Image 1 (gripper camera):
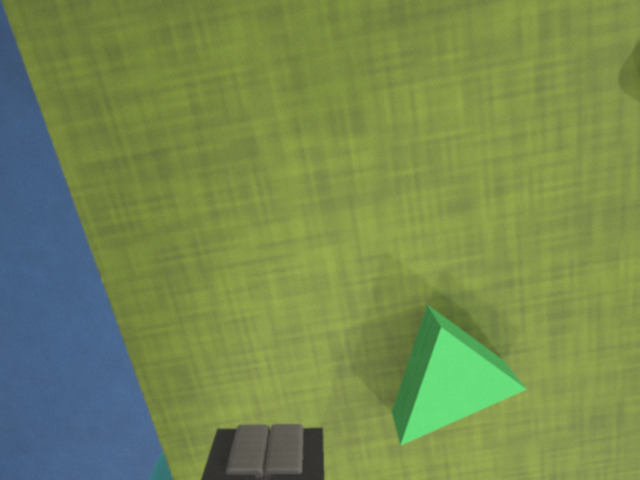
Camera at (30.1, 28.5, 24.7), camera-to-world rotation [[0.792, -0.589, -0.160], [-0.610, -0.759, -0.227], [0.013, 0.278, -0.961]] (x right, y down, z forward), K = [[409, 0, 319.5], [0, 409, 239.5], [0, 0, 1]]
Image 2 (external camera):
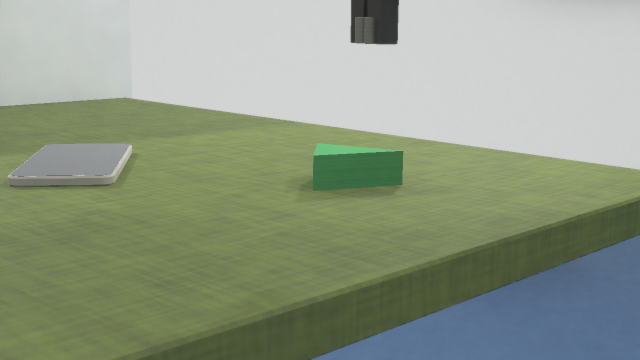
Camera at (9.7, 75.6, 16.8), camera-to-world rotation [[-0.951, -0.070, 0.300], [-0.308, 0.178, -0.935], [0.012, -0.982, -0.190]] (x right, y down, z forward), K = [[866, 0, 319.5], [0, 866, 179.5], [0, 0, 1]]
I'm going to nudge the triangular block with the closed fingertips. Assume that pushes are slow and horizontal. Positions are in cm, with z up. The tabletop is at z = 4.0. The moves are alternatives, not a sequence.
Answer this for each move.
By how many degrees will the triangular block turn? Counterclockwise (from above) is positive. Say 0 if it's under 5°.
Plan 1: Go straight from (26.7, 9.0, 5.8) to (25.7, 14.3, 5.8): -42
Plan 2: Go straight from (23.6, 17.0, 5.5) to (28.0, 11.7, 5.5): 44
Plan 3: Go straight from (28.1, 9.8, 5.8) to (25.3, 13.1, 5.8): -31
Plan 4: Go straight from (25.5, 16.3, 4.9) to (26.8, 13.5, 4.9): 13
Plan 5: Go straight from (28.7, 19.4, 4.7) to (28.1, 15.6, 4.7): -11
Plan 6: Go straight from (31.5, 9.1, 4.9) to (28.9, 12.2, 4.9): 22
